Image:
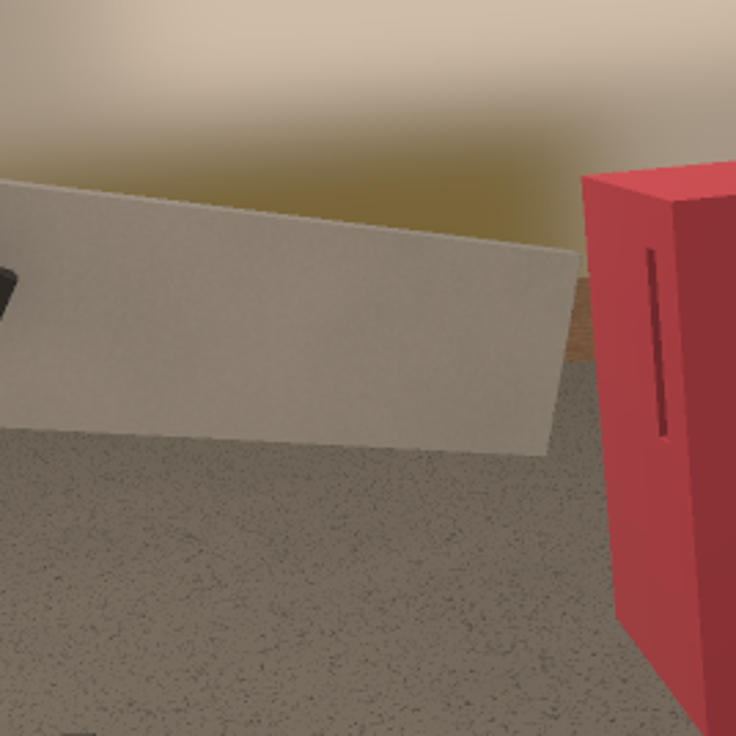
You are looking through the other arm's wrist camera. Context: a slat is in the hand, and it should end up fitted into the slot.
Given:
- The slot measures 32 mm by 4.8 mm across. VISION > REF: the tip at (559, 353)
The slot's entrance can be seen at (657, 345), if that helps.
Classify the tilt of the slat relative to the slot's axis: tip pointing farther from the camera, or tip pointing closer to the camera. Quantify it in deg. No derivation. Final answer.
farther, 11°
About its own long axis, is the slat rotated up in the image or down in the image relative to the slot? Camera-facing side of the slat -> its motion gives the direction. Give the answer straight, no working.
down
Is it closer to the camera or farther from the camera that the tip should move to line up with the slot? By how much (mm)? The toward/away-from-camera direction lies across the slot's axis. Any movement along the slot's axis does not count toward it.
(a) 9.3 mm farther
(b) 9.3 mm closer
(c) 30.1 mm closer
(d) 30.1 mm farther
a
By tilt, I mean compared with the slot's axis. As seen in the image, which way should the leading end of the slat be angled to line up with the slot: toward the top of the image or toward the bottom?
top
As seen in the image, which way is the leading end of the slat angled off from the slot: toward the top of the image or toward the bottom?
bottom
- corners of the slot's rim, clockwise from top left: (646, 246), (654, 250), (668, 443), (659, 436)
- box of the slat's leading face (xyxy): [537, 250, 582, 456]
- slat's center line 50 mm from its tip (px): (222, 323)
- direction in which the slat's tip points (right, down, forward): [0.89, 0.10, 0.44]
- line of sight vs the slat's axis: 68°
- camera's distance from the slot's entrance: 22.7 cm
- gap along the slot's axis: 18.2 mm
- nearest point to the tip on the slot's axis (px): (548, 360)
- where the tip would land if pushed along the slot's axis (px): (672, 338)
